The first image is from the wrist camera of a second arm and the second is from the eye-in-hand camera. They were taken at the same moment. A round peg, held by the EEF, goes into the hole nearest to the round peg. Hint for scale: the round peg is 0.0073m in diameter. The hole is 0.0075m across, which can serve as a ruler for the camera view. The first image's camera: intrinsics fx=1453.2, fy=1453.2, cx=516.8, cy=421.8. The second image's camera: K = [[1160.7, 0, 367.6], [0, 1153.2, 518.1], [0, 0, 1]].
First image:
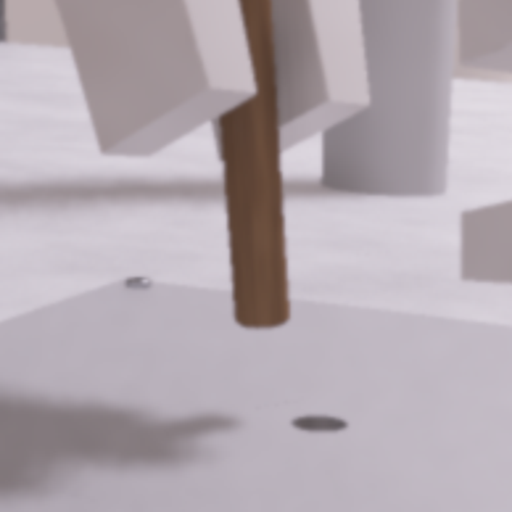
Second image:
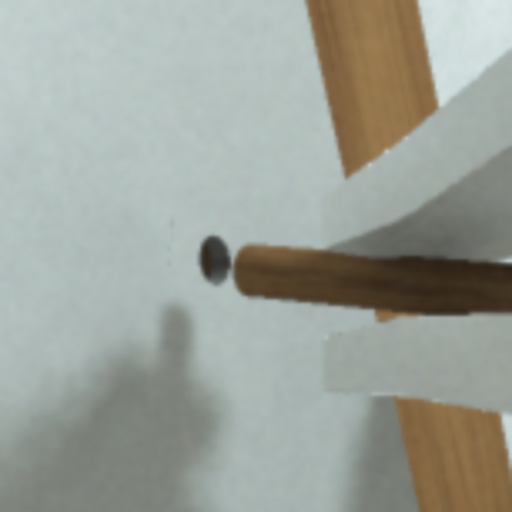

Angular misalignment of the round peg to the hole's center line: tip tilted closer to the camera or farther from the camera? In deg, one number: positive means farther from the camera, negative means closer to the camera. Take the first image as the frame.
4
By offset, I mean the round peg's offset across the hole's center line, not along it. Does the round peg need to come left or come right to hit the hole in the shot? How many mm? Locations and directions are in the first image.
Right, 7.8 mm
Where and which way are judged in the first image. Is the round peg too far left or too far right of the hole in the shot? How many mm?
Left, 7.8 mm
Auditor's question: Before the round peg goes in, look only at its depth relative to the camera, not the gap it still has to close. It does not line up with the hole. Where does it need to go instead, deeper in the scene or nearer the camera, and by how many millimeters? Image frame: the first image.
Nearer the camera, 4.2 mm
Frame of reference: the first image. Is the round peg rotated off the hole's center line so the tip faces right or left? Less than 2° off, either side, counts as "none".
right
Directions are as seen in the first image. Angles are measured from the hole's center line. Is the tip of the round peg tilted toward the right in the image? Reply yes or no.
yes
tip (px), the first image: [262, 322]
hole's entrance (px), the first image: [319, 423]
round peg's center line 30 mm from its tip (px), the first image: [246, 89]
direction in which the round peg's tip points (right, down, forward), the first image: [0.00, 0.94, 0.35]
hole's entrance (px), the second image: [215, 260]
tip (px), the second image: [246, 270]
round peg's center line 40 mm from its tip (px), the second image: [503, 293]
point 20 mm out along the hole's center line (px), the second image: [325, 254]
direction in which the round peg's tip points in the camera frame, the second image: [-0.84, -0.18, 0.52]
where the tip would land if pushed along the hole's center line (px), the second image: [178, 273]
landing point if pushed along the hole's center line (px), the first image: [260, 412]
